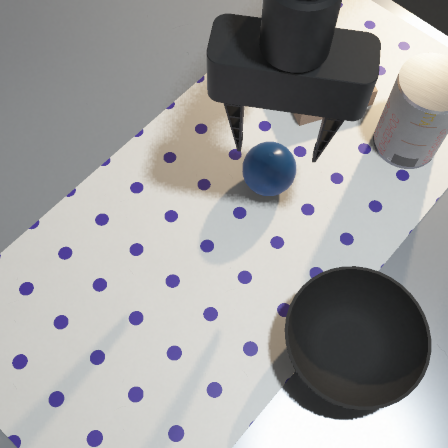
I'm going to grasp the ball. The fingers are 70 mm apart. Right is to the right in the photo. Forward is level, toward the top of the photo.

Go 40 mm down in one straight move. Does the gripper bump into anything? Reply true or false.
false
